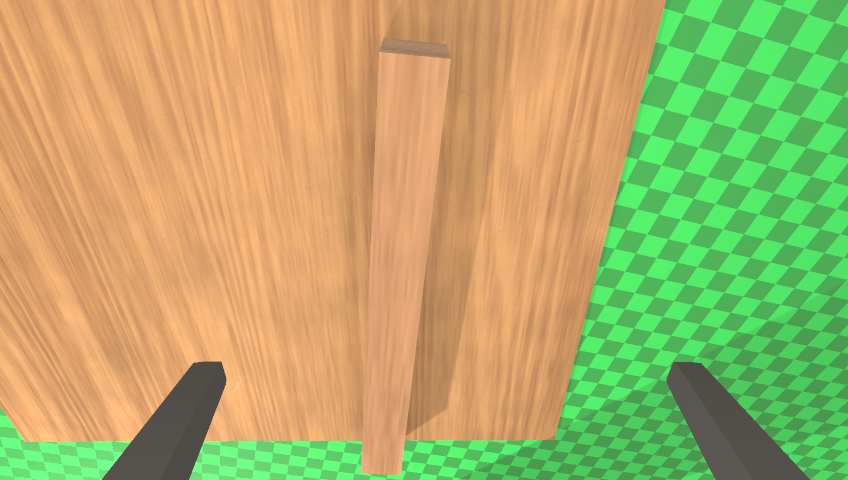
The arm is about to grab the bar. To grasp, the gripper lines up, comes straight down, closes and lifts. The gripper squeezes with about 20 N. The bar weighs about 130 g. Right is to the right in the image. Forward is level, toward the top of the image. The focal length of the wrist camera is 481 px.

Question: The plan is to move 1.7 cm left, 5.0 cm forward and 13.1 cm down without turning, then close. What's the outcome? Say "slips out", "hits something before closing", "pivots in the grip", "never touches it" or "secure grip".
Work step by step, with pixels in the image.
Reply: Open fingertips: (262, 44) and (524, 47)
Their height above the table: 0.7 cm
Way in: clear.
The fingers overlap it by 2.1 cm from their tips.
Width at the pads: 2.7 cm
Once gripped, the pads press on it head-on.
Weight: about 130 g
Center of mass: (394, 307), 13.7 cm horizontally from the middle of where it's gripped
The pads can hold that.
Answer: secure grip

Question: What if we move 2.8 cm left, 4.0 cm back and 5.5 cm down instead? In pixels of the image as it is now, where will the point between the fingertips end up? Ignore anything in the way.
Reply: (365, 333)

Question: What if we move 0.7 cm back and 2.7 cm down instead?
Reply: (443, 318)
